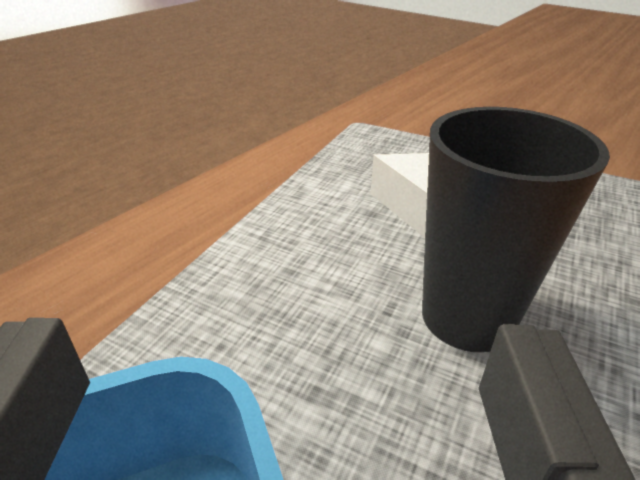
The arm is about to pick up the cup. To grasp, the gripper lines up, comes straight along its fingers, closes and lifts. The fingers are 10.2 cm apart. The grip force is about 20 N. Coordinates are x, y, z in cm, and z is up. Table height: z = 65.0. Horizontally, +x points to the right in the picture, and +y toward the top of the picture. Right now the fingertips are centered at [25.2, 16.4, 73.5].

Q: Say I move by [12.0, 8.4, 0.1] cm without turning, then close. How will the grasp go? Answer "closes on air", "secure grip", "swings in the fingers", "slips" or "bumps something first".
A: bumps something first
